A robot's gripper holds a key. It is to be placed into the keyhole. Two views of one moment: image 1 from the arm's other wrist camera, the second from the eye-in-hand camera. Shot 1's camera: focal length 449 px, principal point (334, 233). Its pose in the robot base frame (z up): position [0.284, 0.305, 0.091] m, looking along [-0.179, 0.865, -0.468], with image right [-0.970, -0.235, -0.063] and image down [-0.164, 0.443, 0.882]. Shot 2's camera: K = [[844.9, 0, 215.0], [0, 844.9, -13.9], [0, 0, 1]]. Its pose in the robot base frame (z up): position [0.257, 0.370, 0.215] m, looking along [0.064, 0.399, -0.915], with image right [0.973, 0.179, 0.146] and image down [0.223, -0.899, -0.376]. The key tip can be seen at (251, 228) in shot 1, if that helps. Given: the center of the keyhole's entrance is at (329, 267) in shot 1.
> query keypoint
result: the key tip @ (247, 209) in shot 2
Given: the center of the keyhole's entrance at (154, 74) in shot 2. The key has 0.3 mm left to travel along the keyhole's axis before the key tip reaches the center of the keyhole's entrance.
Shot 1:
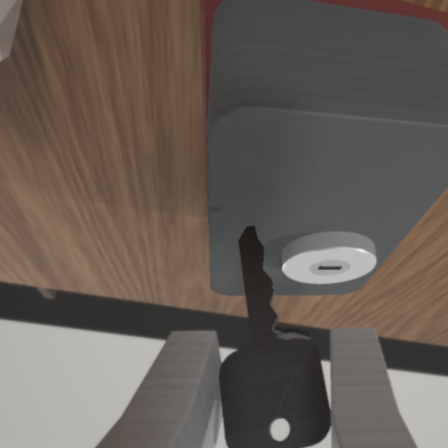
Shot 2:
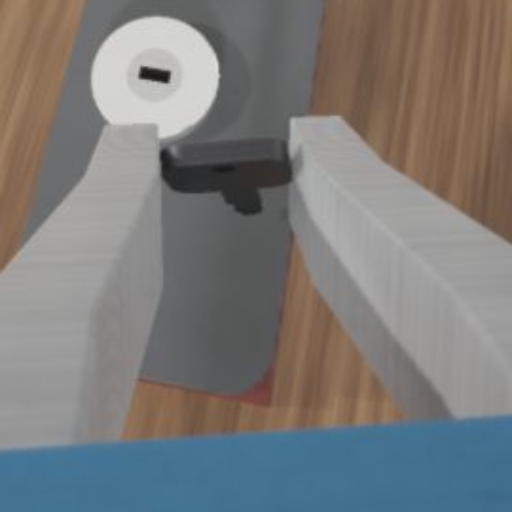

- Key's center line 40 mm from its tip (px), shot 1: (277, 408)
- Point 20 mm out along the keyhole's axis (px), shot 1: (335, 335)
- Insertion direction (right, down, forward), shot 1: [-0.09, -0.90, 0.43]
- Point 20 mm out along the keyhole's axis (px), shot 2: (147, 43)
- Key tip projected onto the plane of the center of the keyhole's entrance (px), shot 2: (247, 209)
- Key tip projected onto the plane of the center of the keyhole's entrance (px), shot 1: (251, 227)
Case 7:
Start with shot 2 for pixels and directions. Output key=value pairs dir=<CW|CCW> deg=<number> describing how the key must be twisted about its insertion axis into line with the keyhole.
dir=CW deg=14
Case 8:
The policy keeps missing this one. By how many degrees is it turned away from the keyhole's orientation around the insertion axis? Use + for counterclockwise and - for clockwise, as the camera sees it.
14°
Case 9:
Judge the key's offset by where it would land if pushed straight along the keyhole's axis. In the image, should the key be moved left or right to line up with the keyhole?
Left
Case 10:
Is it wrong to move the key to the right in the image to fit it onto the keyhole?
Yes
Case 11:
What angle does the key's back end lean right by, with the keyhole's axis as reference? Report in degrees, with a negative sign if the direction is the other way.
-7
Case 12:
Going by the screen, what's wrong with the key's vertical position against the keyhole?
It's low
